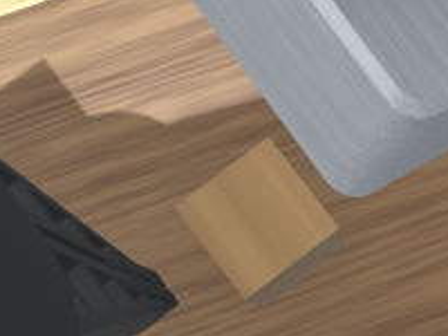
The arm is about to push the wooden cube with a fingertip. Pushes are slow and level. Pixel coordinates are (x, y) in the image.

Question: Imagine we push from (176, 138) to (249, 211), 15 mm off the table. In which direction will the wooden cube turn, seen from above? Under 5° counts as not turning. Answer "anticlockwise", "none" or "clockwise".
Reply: none
